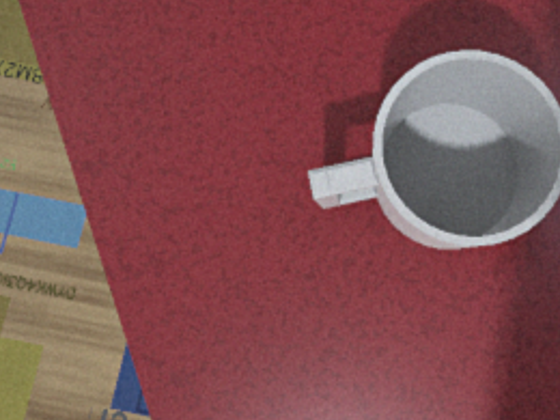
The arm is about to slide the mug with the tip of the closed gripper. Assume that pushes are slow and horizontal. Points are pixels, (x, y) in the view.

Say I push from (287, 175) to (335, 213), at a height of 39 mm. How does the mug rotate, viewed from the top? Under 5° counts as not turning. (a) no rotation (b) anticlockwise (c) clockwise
b
